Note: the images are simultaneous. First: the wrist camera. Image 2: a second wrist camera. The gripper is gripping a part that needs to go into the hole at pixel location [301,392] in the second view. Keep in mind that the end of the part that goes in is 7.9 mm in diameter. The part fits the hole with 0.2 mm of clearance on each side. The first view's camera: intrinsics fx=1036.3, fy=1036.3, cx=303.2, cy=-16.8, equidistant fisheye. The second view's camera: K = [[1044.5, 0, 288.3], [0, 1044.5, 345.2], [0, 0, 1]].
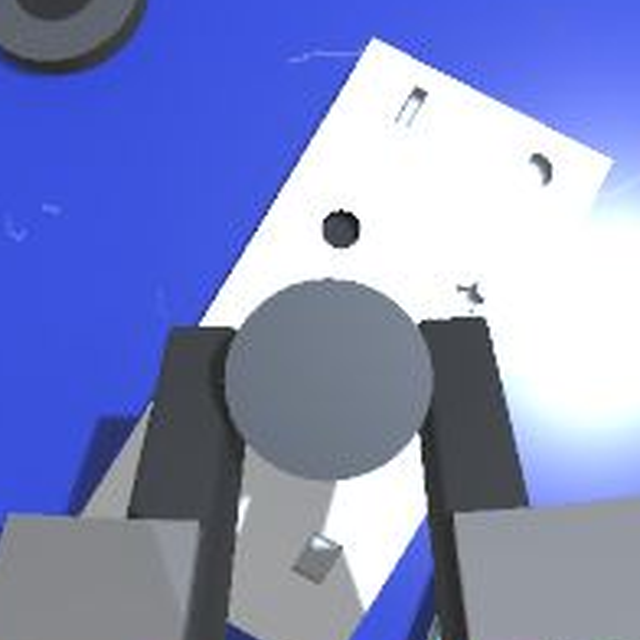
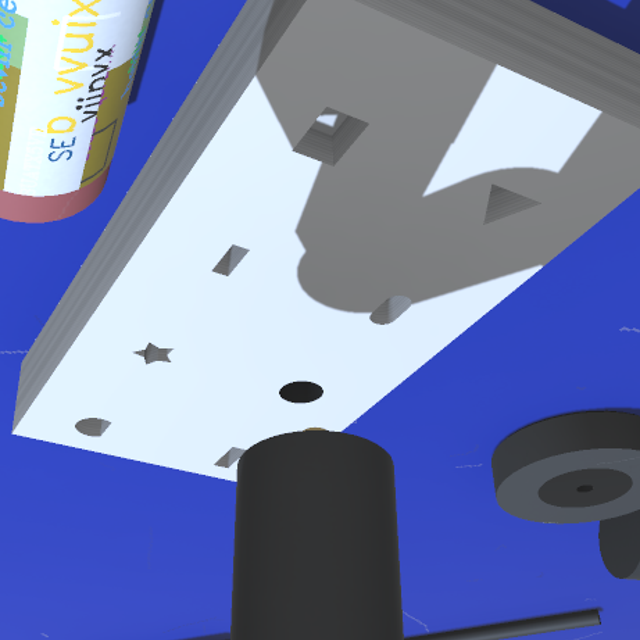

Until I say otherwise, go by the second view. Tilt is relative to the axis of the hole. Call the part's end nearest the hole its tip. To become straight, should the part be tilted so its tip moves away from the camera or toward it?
It should be tilted so its tip moves toward the camera.

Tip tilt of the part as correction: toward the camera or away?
As correction, the tip should be tilted 2° toward the camera.

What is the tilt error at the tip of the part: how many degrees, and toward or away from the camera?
2° away from the camera

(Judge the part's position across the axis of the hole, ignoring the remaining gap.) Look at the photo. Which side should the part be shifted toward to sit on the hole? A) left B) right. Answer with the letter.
A

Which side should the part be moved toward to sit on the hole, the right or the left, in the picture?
left

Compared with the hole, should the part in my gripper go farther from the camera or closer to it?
It should go farther from the camera.

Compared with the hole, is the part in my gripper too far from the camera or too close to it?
It's too close to the camera.

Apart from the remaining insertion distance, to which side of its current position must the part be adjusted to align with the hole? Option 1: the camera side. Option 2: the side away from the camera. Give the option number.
2
